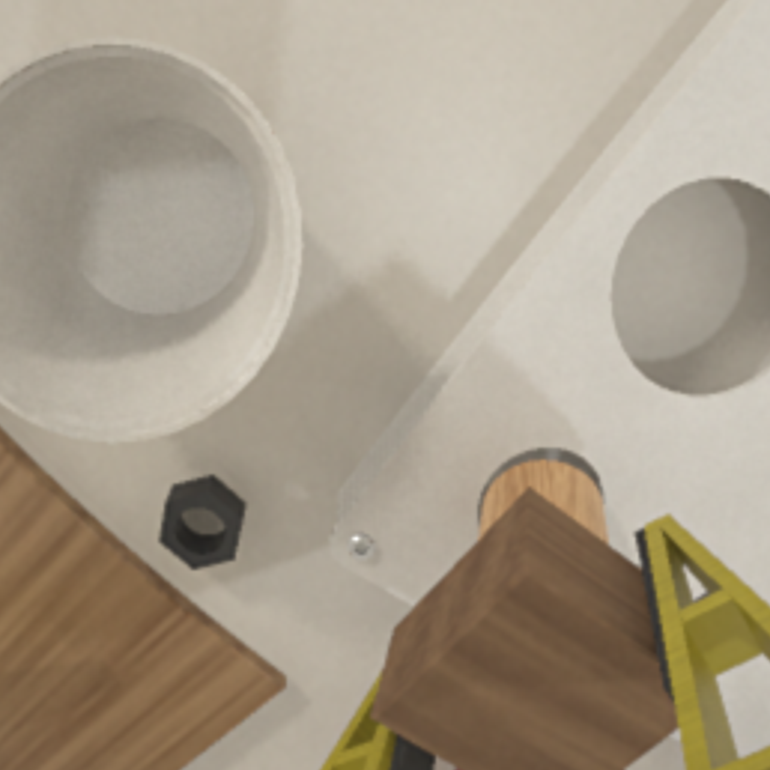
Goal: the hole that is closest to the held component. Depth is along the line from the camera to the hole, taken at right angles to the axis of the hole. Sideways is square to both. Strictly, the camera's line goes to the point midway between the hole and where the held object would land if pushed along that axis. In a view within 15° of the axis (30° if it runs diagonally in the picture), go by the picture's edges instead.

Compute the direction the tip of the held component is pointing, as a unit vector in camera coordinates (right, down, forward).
[0.04, -0.35, 0.94]
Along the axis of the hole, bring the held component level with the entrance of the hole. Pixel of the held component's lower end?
(539, 508)
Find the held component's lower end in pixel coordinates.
(543, 515)
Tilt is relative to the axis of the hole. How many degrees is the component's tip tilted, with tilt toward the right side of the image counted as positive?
14°
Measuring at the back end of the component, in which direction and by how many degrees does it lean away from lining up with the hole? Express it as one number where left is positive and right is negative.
+14°
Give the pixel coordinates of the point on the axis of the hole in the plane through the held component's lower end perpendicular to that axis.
(545, 514)
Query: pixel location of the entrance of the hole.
(542, 507)
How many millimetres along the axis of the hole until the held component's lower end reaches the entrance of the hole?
2.9 mm
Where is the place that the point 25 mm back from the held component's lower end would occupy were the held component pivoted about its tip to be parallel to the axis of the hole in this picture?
(583, 586)
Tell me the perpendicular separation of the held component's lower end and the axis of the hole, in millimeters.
0.5
